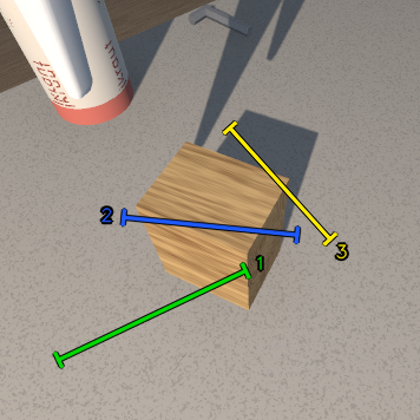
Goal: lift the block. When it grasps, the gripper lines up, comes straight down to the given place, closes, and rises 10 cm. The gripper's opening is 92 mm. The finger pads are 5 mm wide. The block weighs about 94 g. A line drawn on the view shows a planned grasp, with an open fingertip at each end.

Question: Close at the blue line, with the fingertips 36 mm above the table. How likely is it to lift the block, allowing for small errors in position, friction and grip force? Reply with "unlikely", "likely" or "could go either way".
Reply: likely
